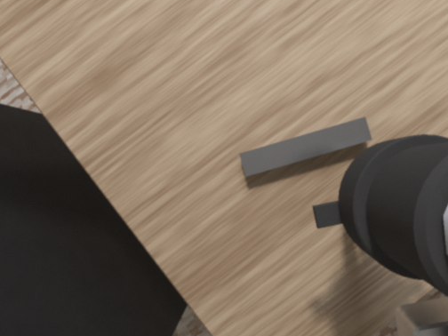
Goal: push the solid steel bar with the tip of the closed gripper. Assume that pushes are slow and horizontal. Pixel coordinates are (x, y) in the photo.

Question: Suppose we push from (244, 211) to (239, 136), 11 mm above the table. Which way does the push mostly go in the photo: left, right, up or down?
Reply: up

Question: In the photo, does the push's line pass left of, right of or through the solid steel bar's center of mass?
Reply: Left of it

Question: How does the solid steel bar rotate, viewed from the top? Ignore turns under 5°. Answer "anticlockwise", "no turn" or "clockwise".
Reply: clockwise
